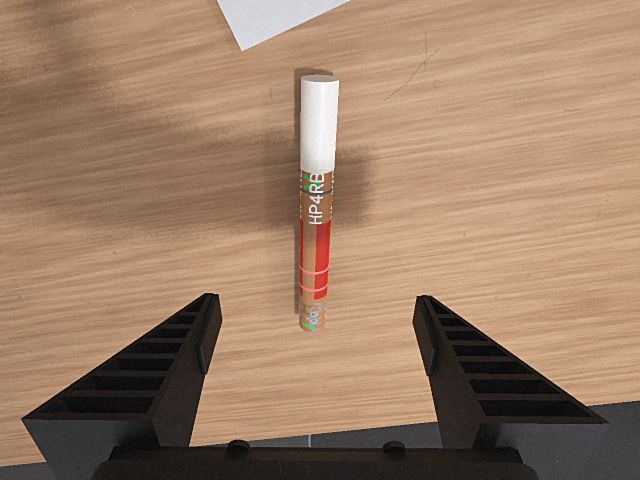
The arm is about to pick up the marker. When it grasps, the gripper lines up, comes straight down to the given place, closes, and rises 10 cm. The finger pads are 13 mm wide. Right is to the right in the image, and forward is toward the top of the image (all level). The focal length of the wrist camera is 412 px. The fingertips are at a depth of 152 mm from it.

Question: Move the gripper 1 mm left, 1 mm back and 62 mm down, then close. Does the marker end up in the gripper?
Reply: No.
